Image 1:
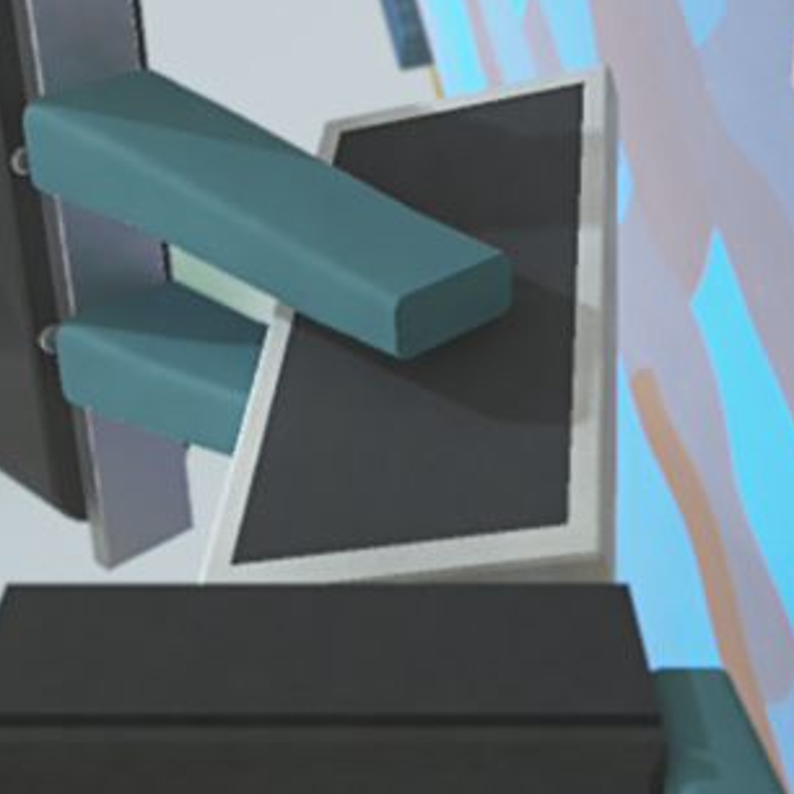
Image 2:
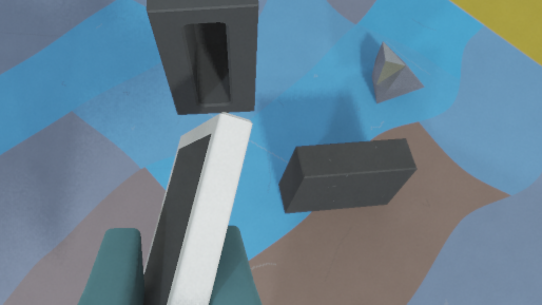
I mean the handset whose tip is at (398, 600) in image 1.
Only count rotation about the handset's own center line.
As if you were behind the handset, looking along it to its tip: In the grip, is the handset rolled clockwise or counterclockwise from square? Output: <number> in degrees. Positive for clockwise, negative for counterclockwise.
13

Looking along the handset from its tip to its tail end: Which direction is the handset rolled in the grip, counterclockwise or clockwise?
counterclockwise

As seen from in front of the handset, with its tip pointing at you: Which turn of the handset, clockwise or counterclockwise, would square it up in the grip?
clockwise

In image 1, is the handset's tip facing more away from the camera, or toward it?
toward

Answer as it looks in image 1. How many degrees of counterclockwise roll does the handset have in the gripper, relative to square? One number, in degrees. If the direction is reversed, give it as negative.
13
